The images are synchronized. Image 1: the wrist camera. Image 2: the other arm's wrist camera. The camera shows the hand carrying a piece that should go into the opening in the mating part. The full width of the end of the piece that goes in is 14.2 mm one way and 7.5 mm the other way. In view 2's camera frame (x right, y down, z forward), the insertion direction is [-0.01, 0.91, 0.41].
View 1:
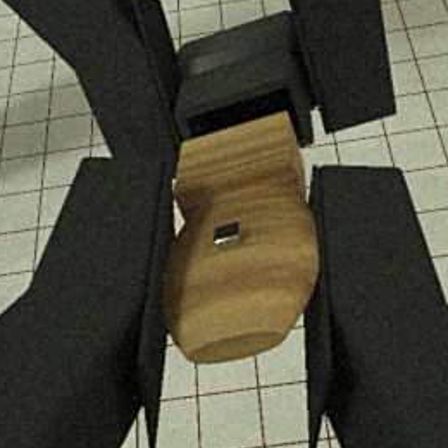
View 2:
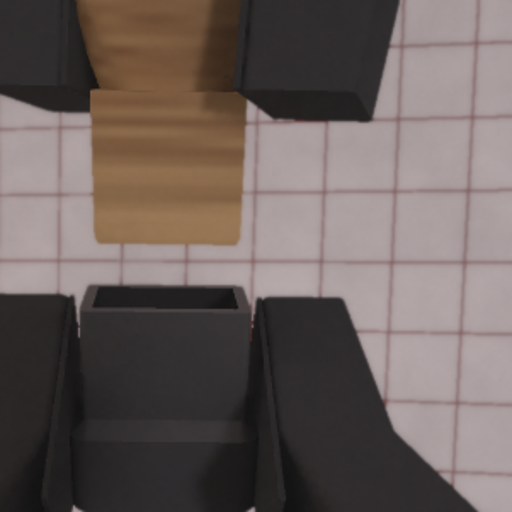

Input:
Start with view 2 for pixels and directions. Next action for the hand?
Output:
It's lined up and straight, so guide it straight in.

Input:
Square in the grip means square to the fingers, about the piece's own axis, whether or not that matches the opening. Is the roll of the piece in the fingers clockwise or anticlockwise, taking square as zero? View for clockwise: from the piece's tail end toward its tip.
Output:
Anticlockwise
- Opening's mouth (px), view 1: x=245, y=128
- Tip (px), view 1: x=243, y=150
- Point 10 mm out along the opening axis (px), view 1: x=243, y=163
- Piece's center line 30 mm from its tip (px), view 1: x=237, y=293
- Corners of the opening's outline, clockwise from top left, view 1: x=184, y=118, x=288, y=86, x=304, y=138, x=205, y=167
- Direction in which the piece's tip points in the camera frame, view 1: [0.02, -0.59, 0.81]
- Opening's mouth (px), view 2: x=165, y=297
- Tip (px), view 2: x=167, y=237
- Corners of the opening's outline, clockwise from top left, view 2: x=98, y=286, x=232, y=288, x=238, y=309, x=91, y=307
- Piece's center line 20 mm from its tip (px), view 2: x=169, y=14
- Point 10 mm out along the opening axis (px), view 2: x=166, y=199
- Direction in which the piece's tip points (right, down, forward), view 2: [-0.01, 0.91, 0.41]
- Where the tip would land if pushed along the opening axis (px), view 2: x=166, y=297
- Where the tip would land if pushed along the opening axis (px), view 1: x=244, y=128
